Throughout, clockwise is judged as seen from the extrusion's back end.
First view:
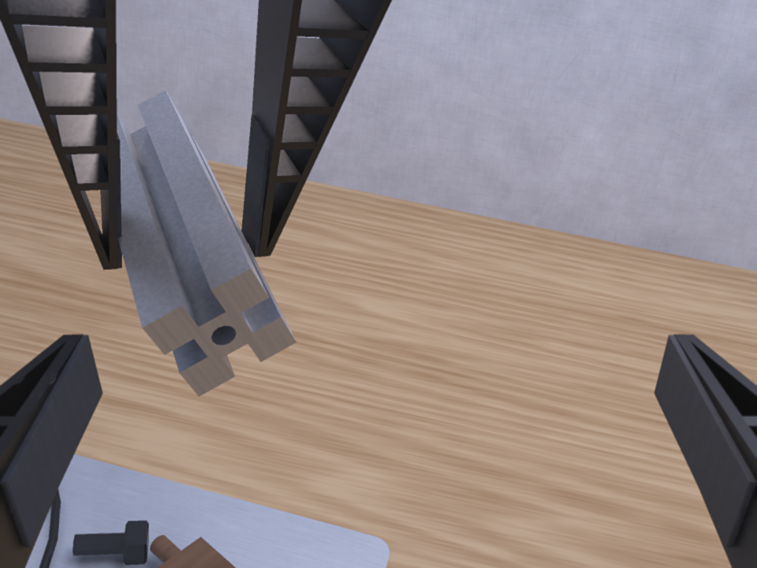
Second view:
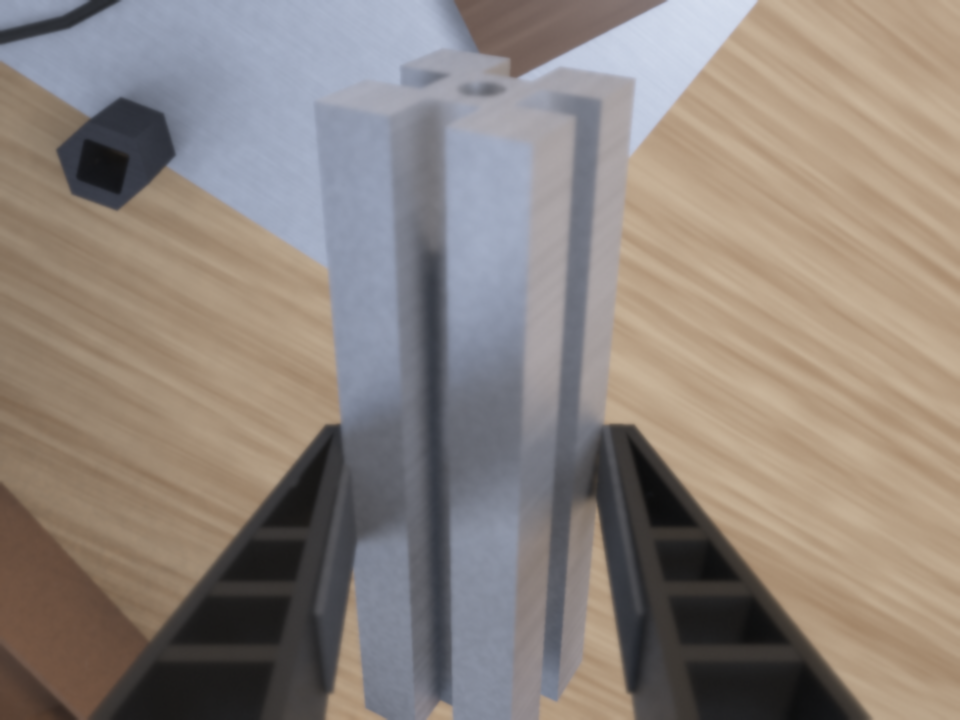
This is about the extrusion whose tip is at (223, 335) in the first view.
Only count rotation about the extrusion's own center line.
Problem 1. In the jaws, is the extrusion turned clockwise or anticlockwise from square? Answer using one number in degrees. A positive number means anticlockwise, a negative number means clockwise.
-30
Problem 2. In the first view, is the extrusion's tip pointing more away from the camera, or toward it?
Toward
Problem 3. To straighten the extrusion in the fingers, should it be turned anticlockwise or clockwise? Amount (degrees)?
30° anticlockwise
